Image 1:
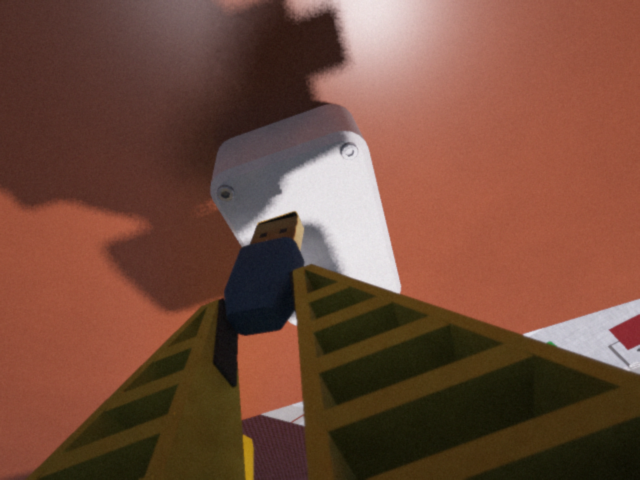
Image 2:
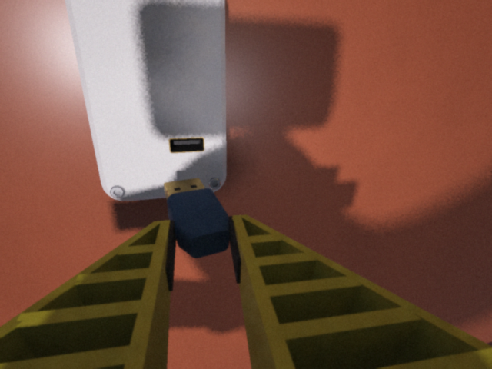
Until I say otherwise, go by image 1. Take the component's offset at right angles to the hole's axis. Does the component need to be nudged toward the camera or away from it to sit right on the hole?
Away from it
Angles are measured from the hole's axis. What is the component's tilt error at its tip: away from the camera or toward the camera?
The tip is off by 3° away from the camera.
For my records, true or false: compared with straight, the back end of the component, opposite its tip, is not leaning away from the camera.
True
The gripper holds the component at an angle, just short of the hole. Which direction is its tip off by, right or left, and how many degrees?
Right, 11 degrees
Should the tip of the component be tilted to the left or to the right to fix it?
The tip should be tilted to the left.
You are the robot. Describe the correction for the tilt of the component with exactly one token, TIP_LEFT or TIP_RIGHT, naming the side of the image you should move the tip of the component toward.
TIP_LEFT
